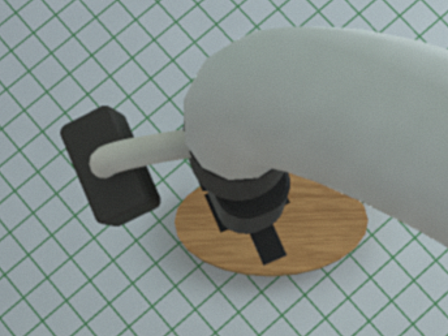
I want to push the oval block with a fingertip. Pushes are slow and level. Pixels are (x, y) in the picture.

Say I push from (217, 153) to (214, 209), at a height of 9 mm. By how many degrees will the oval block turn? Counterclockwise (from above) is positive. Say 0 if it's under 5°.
20
